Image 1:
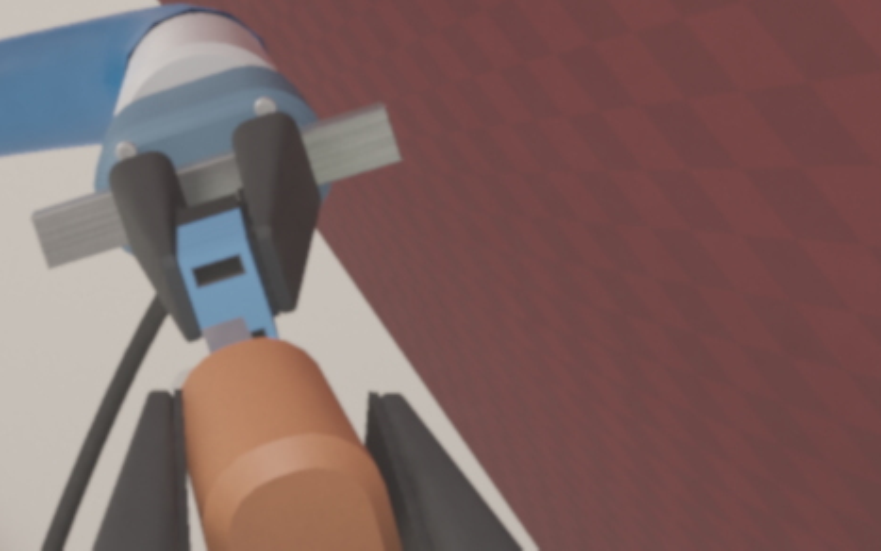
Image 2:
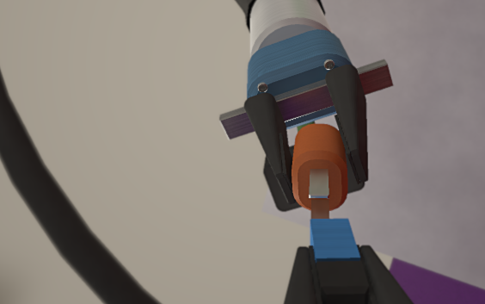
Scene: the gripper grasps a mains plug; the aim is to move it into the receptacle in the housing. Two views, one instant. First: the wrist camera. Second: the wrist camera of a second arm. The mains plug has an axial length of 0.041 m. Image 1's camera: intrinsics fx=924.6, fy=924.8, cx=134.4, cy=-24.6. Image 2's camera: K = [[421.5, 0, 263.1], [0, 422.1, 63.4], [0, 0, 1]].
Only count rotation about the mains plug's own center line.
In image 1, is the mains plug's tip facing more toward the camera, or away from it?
Away

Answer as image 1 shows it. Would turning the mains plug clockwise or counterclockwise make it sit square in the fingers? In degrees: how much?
Clockwise, 16°

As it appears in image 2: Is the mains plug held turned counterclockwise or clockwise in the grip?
Clockwise
